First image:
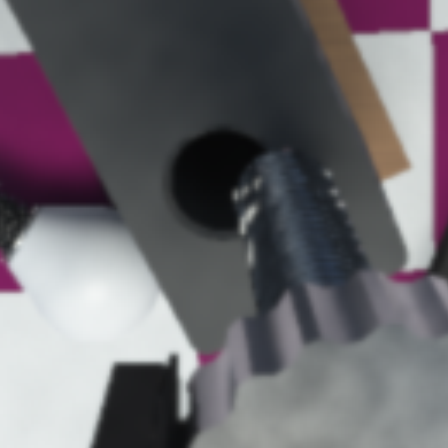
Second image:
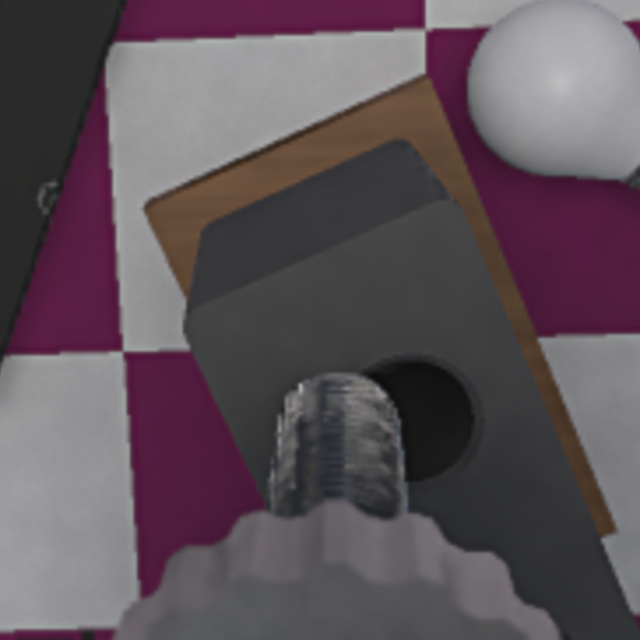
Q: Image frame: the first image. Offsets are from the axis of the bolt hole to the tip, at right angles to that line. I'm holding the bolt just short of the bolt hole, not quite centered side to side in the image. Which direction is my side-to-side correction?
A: Leftward.
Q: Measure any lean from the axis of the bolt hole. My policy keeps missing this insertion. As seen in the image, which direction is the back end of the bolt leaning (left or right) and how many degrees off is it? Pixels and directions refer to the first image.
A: Right, 3 degrees
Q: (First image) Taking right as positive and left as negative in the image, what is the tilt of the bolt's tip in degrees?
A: -3°
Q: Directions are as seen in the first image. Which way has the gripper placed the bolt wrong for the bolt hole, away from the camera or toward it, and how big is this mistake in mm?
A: Away from the camera, 1.5 mm.
